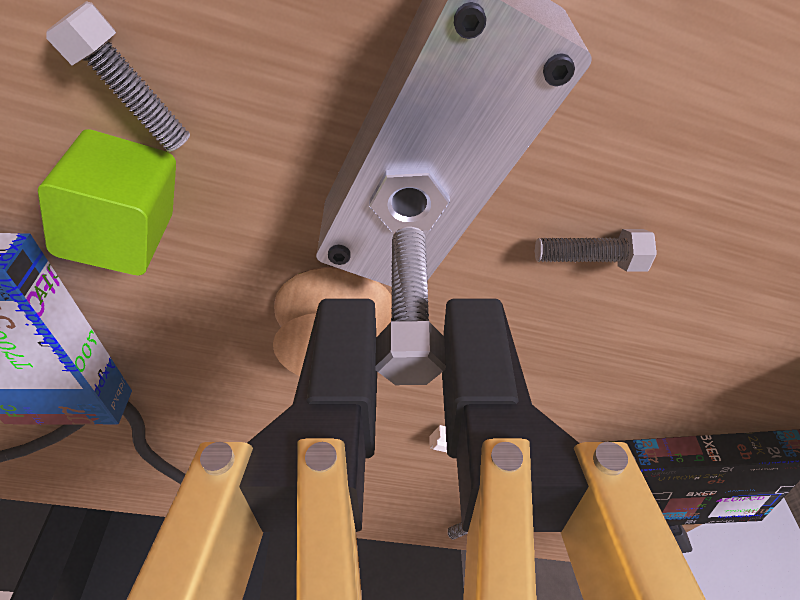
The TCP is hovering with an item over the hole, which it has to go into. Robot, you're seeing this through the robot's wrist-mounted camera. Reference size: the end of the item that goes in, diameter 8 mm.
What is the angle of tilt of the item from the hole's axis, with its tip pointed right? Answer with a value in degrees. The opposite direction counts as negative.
0

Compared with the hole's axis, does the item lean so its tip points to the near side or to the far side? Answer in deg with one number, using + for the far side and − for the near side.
-6

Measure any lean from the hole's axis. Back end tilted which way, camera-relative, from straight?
Away from the camera.
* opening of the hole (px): (409, 205)
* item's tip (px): (409, 237)
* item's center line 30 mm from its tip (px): (410, 348)
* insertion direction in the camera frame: [0.00, -0.73, 0.68]
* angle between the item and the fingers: 6°
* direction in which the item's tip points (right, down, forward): [0.00, -0.80, 0.60]
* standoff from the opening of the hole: 12.9 mm
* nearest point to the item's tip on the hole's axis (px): (410, 238)
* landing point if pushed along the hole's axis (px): (408, 203)
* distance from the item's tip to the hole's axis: 0.4 mm
